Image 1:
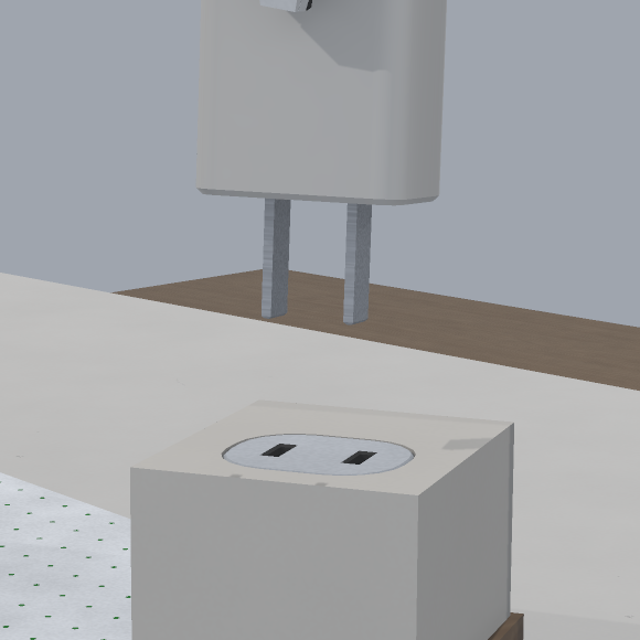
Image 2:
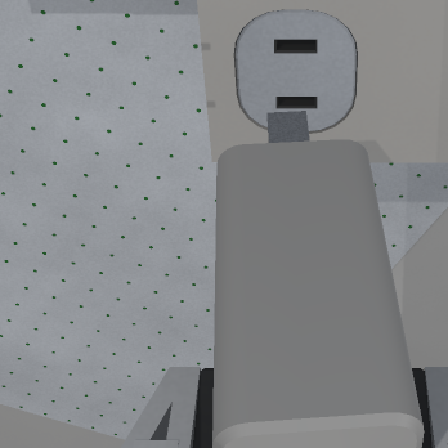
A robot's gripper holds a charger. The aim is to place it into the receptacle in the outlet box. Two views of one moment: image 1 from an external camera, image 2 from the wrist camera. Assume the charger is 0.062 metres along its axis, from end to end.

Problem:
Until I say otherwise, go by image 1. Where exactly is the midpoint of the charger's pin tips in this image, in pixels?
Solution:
[314, 319]

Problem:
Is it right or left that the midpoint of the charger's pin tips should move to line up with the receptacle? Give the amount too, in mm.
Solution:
1 mm right

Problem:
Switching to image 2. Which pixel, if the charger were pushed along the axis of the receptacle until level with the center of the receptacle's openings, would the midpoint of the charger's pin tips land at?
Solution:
[289, 73]

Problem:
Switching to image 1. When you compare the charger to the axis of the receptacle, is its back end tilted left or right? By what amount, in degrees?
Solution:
2 degrees right

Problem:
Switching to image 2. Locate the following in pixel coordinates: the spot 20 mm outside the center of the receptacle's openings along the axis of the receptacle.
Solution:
[294, 144]

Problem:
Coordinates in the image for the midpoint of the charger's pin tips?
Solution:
[287, 144]

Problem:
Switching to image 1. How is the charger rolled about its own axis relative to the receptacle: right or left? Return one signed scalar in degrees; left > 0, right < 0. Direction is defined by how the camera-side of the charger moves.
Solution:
0

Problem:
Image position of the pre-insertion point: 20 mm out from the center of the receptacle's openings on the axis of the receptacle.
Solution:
[319, 321]

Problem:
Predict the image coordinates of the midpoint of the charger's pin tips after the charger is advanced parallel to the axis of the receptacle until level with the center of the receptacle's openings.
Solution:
[313, 455]

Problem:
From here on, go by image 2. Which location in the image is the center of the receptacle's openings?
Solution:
[296, 75]

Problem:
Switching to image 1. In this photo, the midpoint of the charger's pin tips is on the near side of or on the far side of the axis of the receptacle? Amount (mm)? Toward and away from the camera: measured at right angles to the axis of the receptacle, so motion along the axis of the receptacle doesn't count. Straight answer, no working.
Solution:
1 mm to the near side

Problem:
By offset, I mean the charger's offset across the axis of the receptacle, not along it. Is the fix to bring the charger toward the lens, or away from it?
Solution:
Away from the lens, 1 mm.

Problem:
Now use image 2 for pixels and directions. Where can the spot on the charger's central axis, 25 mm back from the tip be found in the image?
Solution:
[297, 255]

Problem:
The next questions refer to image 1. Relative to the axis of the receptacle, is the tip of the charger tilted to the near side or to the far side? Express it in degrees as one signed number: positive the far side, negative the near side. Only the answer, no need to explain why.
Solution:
-4

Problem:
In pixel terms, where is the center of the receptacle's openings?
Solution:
[318, 453]
